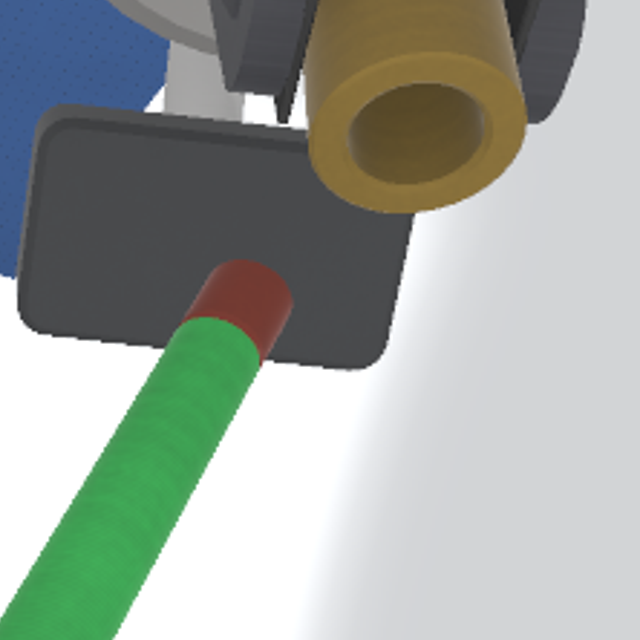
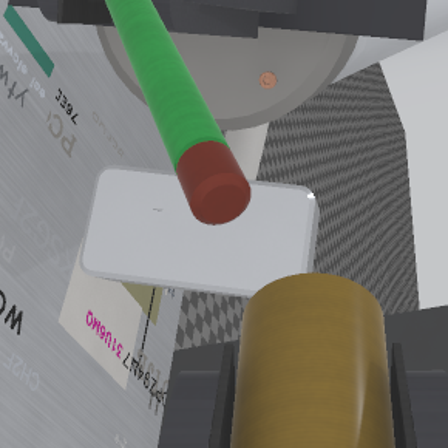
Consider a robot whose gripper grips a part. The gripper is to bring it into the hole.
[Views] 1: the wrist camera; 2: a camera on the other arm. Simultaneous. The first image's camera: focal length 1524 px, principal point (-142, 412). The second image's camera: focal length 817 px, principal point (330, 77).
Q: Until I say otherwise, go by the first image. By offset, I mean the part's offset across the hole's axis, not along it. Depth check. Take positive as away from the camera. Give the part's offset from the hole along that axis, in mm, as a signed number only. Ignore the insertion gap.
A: +8.9
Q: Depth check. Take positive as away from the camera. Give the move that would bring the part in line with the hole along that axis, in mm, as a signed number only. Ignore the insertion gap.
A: -8.9
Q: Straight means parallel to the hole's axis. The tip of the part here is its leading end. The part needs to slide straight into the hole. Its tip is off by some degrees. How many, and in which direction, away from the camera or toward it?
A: 10 degrees, away from the camera.
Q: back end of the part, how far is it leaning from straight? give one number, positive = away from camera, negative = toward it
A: -10°
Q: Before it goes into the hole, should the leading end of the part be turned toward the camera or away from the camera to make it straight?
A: toward
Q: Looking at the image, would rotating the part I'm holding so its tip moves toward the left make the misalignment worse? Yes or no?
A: No
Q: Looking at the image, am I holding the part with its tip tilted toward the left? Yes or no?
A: No
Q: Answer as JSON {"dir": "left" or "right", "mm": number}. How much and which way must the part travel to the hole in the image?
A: {"dir": "right", "mm": 14.2}
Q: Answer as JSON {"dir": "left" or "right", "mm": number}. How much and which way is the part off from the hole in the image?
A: {"dir": "left", "mm": 14.2}
